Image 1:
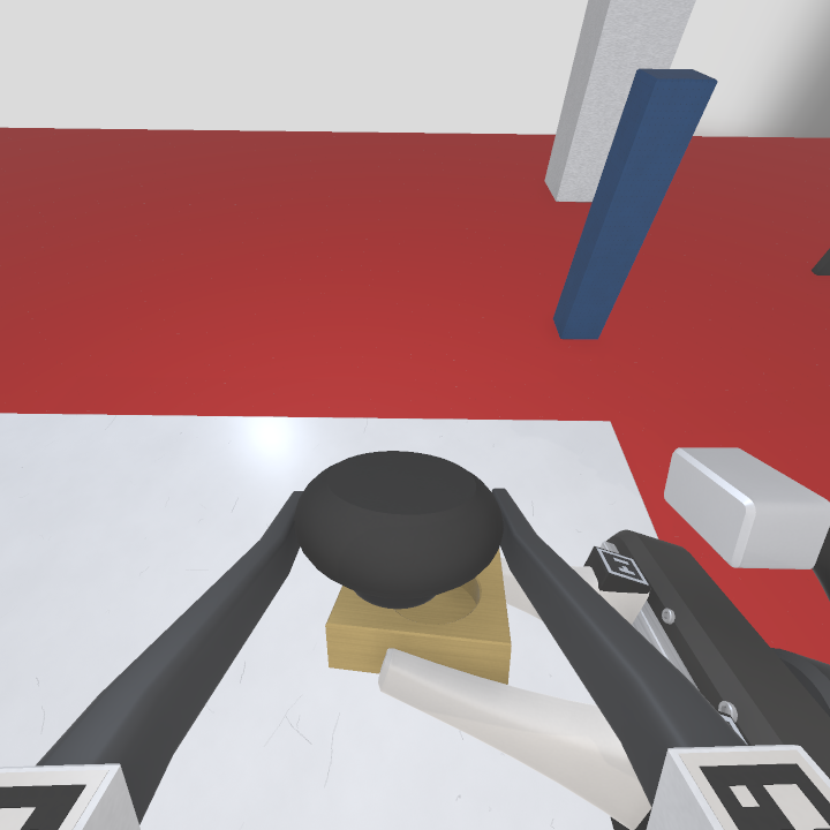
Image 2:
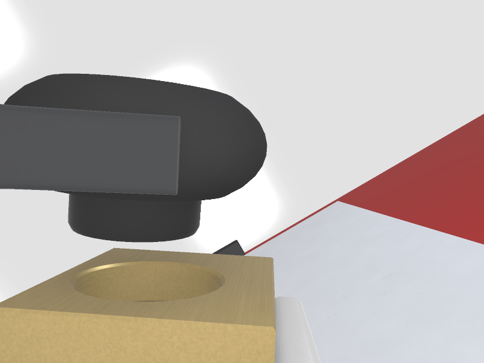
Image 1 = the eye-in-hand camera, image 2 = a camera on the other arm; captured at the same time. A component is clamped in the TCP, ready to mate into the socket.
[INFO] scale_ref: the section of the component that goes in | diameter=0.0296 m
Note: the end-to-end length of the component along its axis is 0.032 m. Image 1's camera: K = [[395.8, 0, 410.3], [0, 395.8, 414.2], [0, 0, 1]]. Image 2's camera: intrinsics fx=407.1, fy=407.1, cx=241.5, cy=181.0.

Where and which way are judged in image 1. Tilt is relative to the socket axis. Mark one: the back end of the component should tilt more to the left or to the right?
left

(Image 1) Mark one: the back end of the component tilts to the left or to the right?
right

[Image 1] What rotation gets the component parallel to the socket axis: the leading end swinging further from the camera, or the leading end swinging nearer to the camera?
further

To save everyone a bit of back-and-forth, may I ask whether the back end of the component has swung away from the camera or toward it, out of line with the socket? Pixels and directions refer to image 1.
Away

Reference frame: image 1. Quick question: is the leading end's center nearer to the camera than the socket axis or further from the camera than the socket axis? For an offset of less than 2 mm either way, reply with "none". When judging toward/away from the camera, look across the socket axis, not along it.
nearer

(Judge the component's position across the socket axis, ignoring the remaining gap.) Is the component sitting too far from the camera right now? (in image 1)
No

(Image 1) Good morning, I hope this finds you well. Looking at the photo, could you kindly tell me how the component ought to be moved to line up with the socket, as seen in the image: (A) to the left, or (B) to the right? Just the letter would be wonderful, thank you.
B

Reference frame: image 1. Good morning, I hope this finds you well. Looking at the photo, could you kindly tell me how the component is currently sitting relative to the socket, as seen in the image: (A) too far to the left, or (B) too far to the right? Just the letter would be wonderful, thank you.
A
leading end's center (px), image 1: (396, 574)
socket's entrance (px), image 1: (432, 585)
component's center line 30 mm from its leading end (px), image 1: (401, 482)
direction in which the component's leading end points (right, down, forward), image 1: [-0.06, 0.96, 0.26]
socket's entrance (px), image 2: (150, 277)
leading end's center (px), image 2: (135, 227)
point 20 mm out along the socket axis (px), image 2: (154, 182)
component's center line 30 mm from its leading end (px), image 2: (144, 98)
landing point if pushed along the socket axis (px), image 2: (134, 264)
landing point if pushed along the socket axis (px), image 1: (396, 598)
